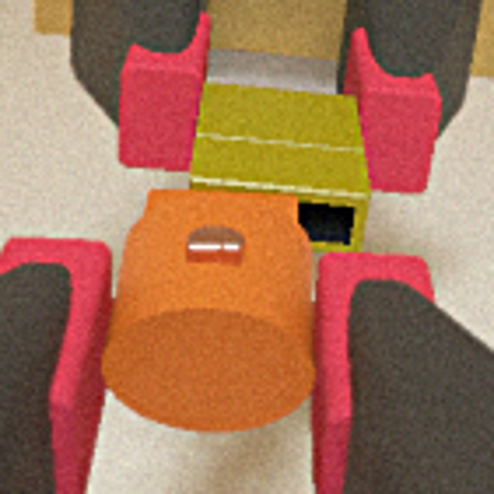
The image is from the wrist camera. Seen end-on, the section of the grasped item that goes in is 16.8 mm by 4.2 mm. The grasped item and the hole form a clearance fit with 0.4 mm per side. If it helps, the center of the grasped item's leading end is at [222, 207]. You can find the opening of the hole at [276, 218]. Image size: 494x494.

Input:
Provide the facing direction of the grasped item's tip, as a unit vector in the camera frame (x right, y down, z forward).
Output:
[0.03, -0.51, 0.86]

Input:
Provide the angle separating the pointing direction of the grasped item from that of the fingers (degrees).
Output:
0

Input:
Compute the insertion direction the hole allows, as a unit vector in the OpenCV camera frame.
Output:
[0.03, -0.51, 0.86]

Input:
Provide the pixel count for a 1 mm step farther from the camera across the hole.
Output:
7.8

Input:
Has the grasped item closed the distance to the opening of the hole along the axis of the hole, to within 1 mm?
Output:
yes

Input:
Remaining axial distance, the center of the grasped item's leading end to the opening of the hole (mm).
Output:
0.1 mm

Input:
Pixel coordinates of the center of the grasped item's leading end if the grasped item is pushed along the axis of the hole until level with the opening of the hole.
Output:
[222, 206]

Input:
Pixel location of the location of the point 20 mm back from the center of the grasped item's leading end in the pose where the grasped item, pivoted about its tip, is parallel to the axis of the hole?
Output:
[214, 296]

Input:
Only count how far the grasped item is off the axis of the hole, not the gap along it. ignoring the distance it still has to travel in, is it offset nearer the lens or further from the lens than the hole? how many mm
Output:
nearer the lens, 1.2 mm

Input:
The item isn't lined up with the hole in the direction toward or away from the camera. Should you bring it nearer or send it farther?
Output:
Farther

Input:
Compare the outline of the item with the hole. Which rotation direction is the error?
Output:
Counterclockwise

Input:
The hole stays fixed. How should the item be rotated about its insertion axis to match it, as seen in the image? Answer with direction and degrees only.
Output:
clockwise 3 degrees
